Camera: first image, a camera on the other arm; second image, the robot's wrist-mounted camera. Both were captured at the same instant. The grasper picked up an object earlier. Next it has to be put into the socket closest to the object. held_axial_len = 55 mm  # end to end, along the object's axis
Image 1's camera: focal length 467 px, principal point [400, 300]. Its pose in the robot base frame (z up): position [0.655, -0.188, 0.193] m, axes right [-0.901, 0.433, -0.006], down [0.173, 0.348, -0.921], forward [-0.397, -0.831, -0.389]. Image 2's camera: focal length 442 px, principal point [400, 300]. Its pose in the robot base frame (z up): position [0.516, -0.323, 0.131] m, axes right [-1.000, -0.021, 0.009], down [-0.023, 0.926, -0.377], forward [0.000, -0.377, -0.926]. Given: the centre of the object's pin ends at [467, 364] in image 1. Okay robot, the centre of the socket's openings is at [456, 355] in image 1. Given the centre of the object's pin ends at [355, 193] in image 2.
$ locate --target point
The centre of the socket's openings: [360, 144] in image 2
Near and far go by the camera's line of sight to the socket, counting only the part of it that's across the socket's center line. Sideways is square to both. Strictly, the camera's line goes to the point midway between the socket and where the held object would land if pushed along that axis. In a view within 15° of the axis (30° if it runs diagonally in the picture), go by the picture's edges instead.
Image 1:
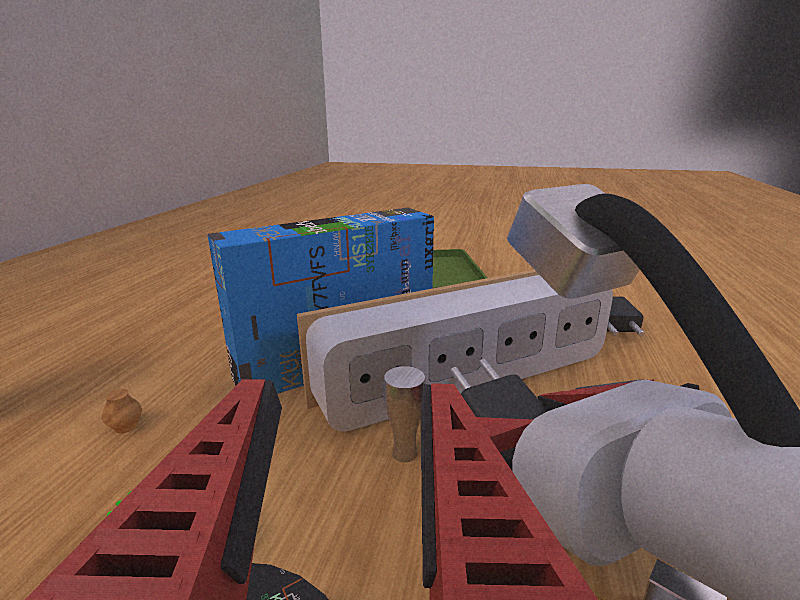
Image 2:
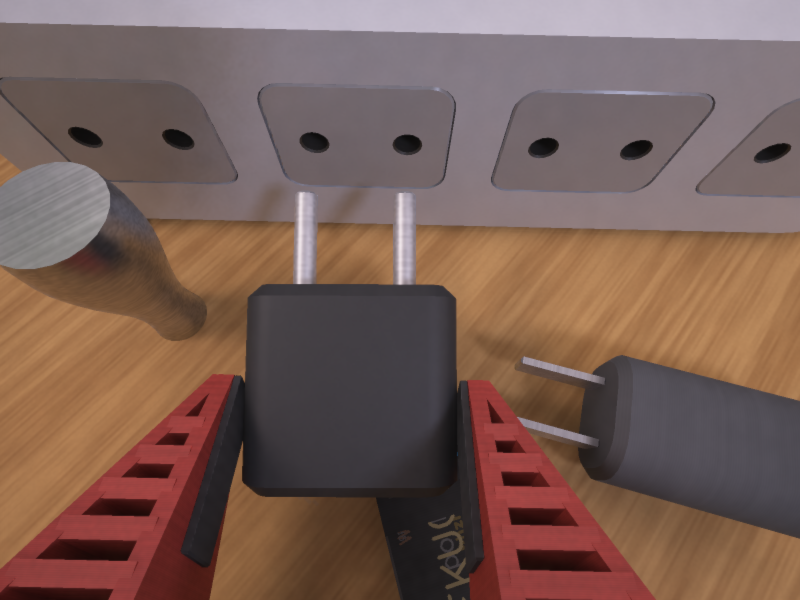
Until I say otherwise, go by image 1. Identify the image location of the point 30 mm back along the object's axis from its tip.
[498, 405]
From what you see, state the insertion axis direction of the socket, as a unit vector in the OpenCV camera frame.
[-0.43, -0.35, 0.83]
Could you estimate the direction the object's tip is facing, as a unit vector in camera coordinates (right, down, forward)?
[-0.43, -0.61, 0.67]
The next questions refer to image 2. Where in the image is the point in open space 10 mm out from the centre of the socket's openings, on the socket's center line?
[358, 184]
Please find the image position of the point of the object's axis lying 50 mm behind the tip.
[352, 458]
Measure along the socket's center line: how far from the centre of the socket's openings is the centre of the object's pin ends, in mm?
12.3 mm
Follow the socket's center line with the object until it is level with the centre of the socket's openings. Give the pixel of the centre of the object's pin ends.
[359, 143]
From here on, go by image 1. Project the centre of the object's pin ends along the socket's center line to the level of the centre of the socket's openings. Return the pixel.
[455, 355]
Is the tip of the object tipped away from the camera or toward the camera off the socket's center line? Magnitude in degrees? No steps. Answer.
Toward, 13.5 degrees
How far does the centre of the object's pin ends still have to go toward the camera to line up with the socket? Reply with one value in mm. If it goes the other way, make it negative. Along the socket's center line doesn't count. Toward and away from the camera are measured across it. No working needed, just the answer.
-0.4
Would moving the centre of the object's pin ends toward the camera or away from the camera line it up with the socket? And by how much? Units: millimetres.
Away, 0.4 mm
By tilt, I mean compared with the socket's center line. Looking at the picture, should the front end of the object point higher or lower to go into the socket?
lower
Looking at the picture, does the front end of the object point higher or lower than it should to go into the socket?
higher
